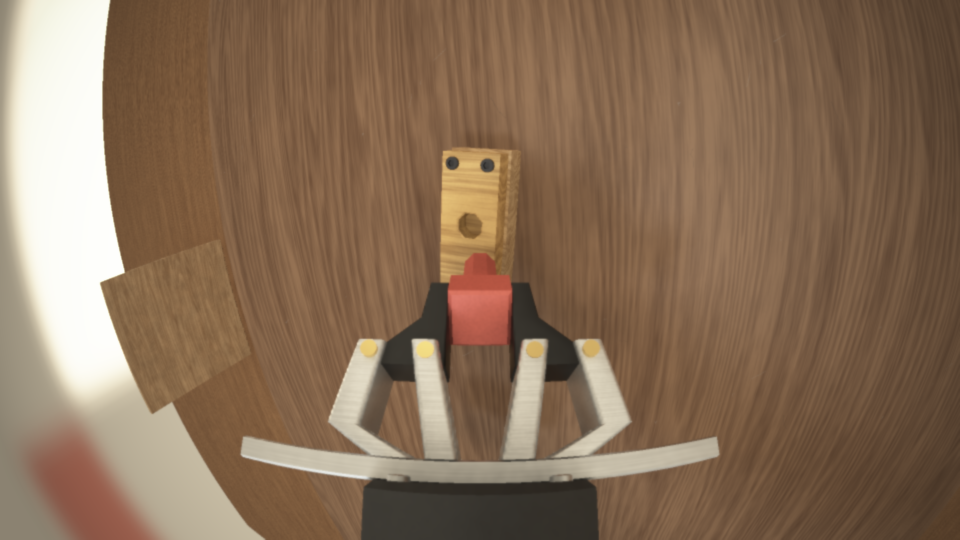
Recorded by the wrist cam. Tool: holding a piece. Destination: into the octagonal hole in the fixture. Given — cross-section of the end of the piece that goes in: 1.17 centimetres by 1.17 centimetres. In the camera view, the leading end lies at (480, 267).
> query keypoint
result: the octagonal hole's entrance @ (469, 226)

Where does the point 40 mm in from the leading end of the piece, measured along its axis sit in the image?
(480, 314)

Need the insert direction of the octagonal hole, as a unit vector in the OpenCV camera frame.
[0.38, -0.30, 0.88]

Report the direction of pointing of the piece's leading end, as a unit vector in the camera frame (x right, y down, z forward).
[0.00, -0.35, 0.94]

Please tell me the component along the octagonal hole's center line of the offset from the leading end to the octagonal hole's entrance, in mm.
28 mm

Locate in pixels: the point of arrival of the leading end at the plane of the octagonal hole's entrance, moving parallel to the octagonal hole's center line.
(502, 249)

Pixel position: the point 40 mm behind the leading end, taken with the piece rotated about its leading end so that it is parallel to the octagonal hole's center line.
(430, 306)

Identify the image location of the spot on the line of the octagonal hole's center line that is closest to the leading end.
(441, 240)

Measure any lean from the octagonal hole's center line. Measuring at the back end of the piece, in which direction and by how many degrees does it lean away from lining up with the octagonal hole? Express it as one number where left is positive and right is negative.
-22°

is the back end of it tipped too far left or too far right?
right

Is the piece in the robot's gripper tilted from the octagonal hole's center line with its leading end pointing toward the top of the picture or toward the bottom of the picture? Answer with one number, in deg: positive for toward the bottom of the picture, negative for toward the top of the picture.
-1

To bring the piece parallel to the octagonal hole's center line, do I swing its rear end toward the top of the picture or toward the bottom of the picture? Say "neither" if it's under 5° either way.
neither

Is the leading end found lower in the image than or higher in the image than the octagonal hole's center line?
Lower

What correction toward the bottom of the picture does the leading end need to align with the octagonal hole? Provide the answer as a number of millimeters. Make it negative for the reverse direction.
-9

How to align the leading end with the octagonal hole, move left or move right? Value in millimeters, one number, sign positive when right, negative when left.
-17
